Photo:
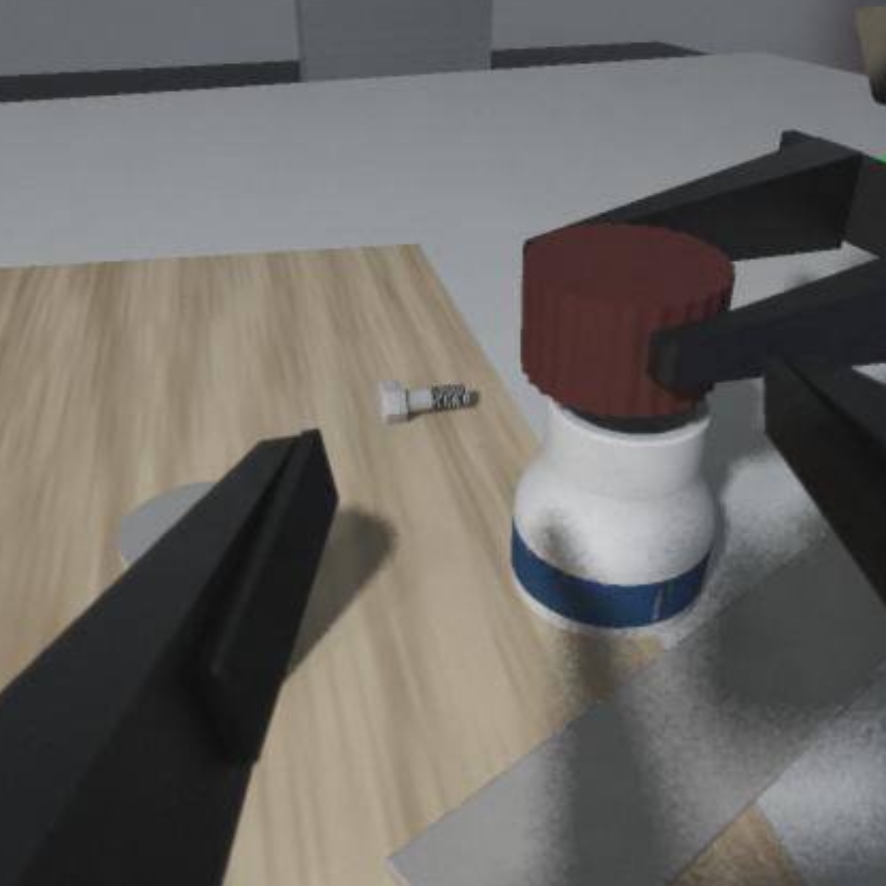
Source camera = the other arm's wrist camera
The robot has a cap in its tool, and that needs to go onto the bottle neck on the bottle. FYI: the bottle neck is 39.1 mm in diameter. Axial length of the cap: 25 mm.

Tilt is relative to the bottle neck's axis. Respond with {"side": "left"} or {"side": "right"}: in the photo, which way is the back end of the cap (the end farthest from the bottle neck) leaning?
{"side": "left"}
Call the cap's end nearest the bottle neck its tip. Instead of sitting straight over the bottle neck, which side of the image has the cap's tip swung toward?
Right
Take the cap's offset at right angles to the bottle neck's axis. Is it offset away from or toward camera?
Toward
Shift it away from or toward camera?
Away
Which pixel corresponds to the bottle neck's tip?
(629, 398)
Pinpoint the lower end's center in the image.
(618, 364)
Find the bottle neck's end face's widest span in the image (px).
158
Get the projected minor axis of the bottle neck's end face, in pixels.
78
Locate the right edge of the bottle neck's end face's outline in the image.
(708, 408)
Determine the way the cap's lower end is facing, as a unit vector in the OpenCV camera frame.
[-0.04, 0.83, 0.56]
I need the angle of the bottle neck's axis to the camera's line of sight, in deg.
60
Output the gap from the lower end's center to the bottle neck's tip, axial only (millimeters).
11.8
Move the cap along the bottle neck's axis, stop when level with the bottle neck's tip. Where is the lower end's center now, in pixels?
(613, 409)
